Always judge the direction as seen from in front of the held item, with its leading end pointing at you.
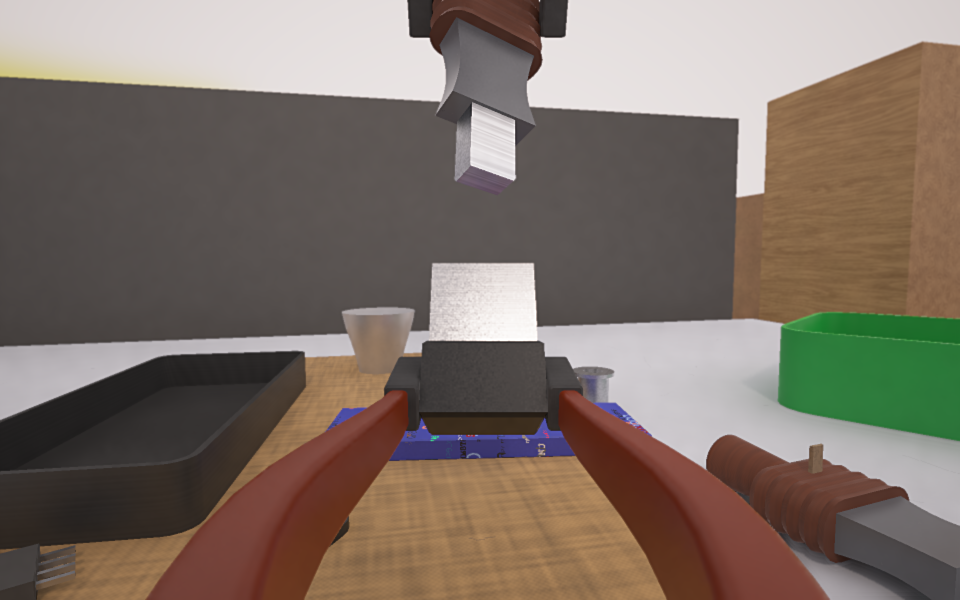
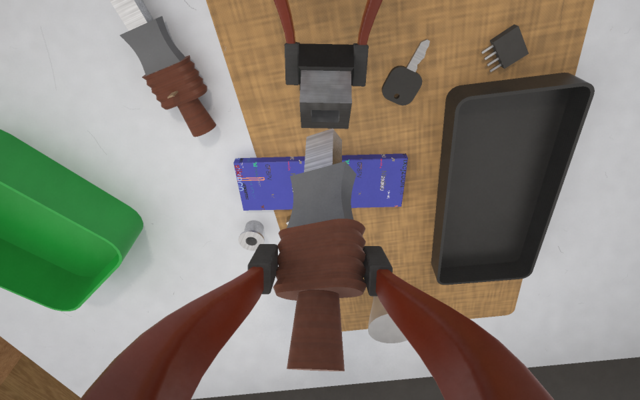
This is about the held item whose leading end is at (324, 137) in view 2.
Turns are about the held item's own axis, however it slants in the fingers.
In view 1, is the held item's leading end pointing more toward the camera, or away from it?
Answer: toward
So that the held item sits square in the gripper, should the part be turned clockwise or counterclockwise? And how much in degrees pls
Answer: 29 degrees counterclockwise
